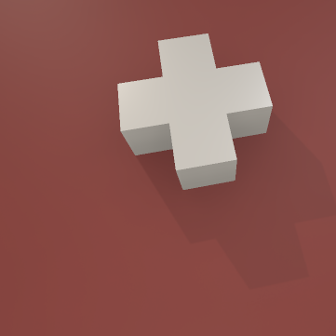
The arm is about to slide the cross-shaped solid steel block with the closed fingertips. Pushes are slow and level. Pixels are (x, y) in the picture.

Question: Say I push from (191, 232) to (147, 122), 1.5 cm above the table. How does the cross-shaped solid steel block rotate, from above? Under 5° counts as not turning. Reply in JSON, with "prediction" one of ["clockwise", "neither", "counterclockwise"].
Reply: {"prediction": "clockwise"}
